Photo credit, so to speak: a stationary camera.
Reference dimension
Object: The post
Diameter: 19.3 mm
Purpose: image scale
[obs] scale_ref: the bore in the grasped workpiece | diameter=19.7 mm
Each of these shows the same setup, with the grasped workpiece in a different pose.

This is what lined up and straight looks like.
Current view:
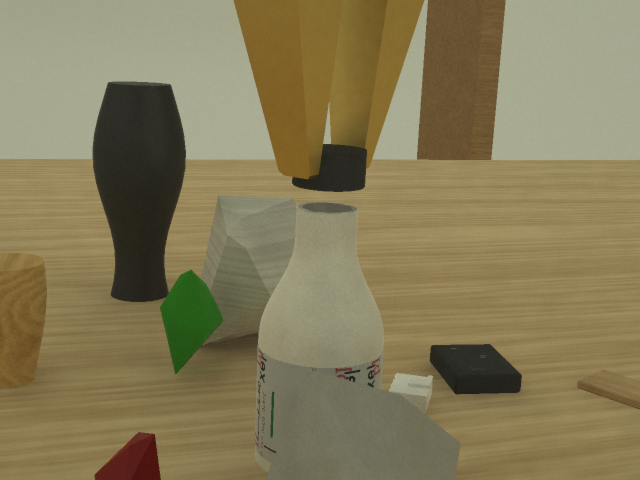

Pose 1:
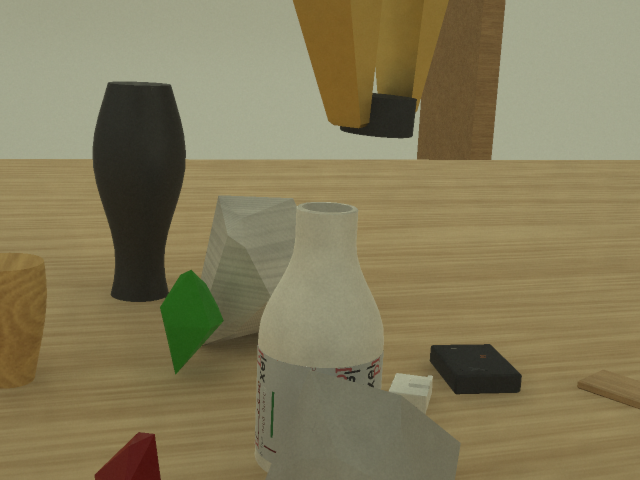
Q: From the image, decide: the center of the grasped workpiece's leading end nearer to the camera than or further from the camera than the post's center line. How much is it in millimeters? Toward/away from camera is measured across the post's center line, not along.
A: 3 mm further
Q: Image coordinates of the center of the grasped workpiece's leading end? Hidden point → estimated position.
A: [376, 133]
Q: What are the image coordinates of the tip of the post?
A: [327, 207]
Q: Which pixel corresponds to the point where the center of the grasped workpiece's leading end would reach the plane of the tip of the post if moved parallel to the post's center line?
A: [371, 207]
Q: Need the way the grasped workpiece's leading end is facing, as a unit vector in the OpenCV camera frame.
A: [-0.09, 0.97, 0.22]

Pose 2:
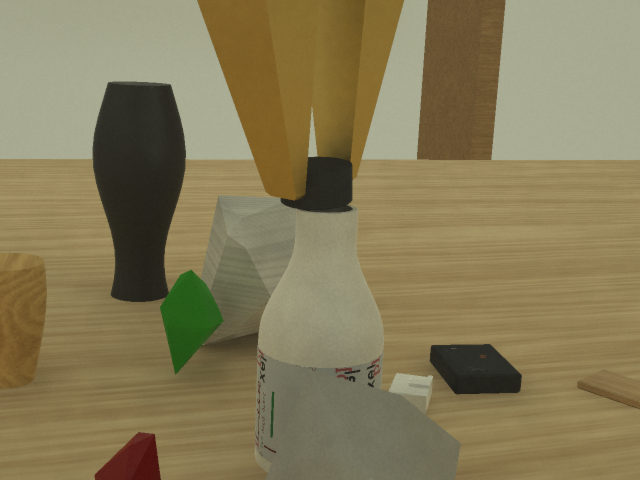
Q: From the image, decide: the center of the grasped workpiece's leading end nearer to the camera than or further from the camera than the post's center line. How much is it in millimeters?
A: 3 mm further
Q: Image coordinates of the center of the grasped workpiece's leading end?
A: [316, 200]
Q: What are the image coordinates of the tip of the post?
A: [327, 207]
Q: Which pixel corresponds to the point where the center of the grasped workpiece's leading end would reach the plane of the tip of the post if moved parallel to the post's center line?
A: [316, 205]
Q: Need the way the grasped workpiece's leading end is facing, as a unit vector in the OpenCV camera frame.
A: [0.01, 0.95, 0.31]

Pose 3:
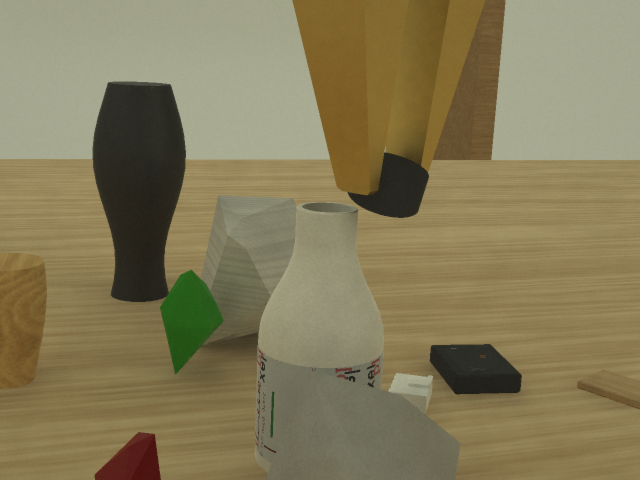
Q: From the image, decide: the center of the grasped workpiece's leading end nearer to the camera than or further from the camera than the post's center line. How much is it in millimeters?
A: 2 mm nearer
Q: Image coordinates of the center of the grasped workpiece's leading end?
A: [383, 200]
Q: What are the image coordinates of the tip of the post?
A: [327, 207]
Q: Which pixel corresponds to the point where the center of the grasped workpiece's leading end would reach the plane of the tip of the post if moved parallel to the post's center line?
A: [382, 211]
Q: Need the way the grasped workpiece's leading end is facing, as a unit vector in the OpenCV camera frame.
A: [-0.23, 0.87, 0.44]

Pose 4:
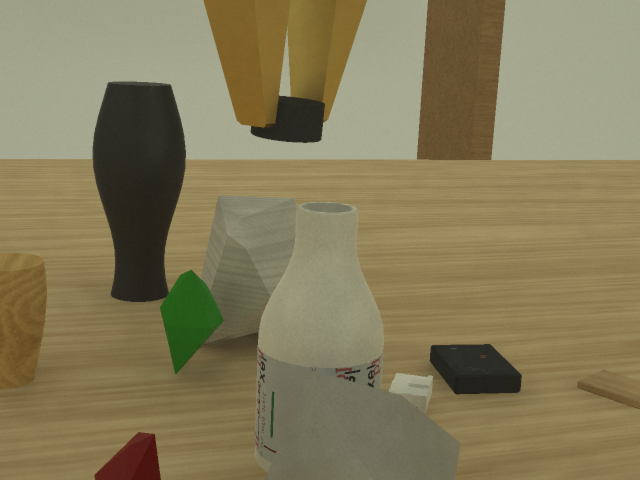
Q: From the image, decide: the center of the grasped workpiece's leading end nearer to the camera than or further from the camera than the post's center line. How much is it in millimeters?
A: 11 mm further
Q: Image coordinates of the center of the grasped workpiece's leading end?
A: [286, 136]
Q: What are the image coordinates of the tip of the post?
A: [327, 207]
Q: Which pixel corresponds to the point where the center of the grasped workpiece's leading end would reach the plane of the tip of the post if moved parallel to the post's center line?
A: [283, 199]
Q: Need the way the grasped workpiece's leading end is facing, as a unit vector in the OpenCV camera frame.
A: [-0.11, 0.96, 0.25]
